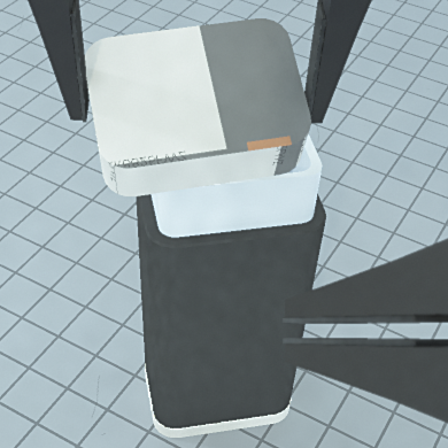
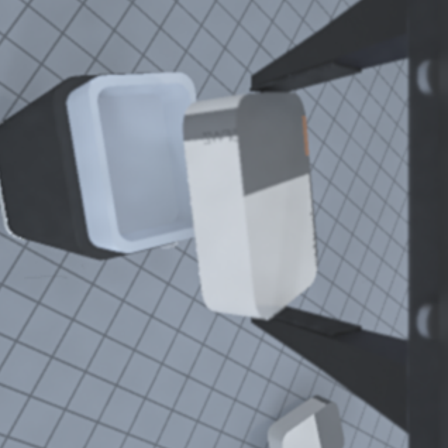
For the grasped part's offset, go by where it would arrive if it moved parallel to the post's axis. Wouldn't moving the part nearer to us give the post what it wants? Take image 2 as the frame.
Yes

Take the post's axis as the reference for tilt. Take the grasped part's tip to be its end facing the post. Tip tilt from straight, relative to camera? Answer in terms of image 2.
21.8° toward the camera.

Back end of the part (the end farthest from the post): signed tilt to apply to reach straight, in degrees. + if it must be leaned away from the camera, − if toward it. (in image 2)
-21.8°

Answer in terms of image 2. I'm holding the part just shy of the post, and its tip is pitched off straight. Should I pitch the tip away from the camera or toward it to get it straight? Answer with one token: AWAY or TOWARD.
AWAY

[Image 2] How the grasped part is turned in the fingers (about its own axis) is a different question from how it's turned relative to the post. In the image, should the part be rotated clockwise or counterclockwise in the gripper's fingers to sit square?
clockwise

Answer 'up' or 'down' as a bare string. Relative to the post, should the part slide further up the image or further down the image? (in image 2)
up

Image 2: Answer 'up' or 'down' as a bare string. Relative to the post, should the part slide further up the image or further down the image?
up

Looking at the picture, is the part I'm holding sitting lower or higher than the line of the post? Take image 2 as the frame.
lower
